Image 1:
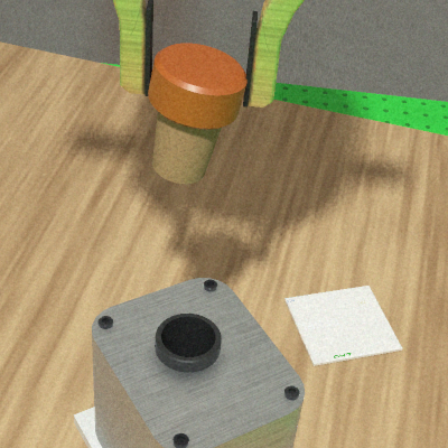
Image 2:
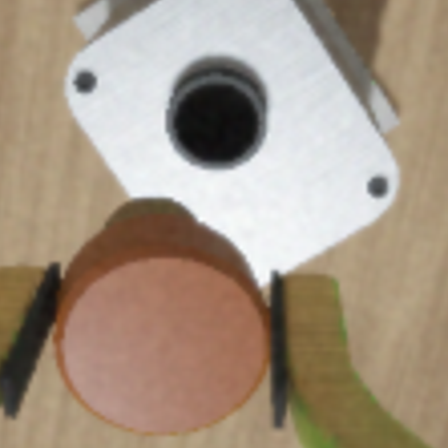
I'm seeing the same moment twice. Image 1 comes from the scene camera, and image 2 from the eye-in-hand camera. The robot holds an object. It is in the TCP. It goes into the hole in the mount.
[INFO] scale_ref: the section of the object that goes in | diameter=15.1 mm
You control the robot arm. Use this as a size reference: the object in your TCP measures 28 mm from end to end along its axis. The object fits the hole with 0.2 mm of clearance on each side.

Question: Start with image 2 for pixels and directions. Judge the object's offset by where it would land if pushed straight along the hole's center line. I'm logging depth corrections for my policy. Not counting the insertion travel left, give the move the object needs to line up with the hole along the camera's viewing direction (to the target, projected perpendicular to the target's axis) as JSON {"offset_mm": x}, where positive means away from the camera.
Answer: {"offset_mm": 1.3}
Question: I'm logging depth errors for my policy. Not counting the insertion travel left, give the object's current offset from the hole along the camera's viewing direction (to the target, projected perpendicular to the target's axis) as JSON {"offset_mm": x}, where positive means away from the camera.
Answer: {"offset_mm": -1.3}
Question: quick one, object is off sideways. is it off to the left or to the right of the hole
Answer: to the left
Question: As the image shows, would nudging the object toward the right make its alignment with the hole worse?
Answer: No
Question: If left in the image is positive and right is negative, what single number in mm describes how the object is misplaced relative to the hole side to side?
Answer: +5.8 mm
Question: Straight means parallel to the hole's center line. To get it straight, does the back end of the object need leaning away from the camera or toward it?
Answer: Away from the camera
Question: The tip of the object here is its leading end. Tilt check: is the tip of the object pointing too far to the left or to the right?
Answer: left
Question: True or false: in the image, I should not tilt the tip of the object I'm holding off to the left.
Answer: True
